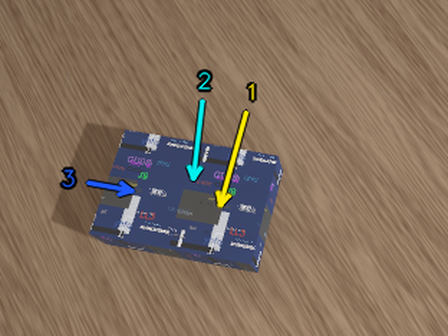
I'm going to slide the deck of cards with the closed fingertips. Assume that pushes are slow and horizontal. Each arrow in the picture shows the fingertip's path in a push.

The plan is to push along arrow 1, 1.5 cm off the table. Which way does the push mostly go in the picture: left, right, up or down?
down

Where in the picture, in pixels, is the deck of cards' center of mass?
(190, 200)

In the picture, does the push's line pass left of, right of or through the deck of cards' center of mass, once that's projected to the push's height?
Right of it

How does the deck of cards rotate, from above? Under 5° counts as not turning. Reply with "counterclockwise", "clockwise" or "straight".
clockwise
